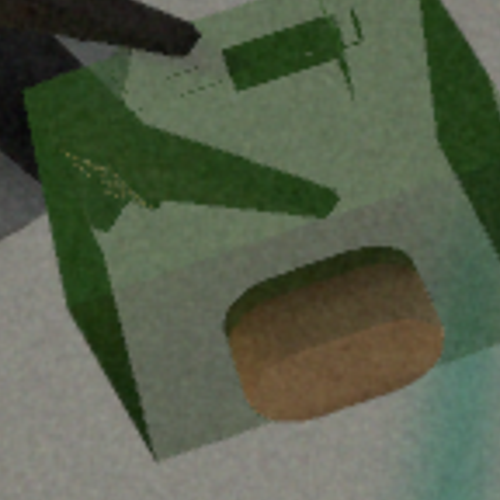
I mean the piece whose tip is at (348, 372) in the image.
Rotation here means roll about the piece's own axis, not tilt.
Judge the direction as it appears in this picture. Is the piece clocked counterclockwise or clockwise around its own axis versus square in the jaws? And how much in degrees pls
Clockwise, 18.3°

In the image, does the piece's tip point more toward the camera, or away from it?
Toward

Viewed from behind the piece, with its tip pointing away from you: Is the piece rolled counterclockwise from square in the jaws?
Yes

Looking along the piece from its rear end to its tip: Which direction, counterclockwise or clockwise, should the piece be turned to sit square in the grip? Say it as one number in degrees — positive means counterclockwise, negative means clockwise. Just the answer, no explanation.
-18.3
